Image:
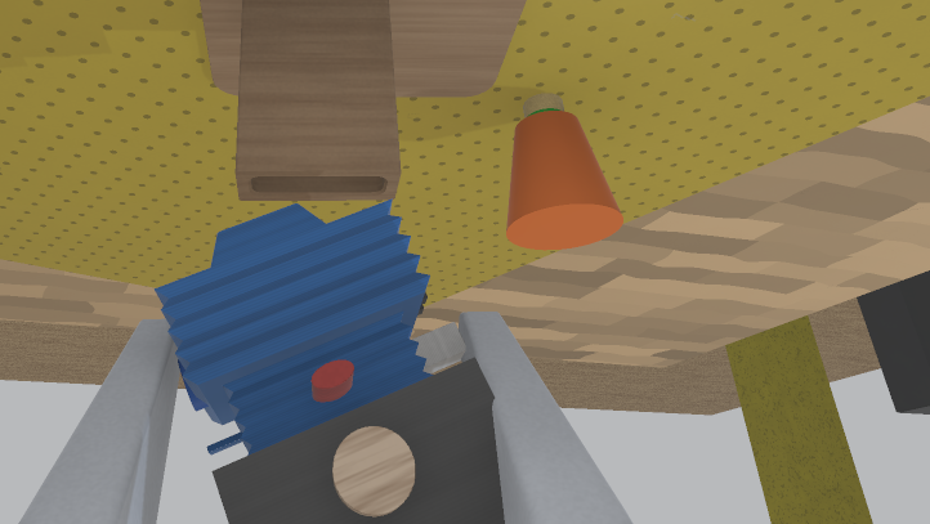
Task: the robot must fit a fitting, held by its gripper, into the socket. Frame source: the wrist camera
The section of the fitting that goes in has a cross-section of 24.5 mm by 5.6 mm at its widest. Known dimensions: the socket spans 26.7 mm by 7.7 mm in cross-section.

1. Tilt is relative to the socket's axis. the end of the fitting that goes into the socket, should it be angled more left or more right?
right

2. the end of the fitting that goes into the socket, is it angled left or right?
left

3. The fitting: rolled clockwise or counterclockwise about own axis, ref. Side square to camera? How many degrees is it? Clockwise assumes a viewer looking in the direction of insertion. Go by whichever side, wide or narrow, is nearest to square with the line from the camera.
Clockwise, 5°

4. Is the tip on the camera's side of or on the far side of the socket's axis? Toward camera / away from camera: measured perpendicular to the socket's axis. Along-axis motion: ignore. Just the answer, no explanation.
Camera's side

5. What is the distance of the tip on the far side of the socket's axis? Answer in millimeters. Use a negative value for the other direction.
-4

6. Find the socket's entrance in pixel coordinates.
[318, 186]

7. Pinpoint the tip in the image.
[258, 221]

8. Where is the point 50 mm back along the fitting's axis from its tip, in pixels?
[363, 480]

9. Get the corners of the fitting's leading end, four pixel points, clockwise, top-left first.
[216, 232], [298, 202], [298, 210], [218, 240]

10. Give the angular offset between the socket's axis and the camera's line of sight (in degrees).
63°

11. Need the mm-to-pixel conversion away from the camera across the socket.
2.2

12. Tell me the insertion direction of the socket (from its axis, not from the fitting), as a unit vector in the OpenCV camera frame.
[-0.03, -0.88, 0.48]

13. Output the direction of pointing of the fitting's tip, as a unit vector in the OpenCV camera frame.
[-0.39, -0.81, 0.43]

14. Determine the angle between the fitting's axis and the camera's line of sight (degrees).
66°

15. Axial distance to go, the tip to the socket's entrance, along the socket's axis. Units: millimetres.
9 mm

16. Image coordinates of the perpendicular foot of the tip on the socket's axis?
[318, 229]

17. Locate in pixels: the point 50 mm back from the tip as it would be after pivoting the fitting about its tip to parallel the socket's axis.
[251, 506]

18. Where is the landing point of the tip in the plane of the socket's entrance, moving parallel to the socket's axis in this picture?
[259, 177]
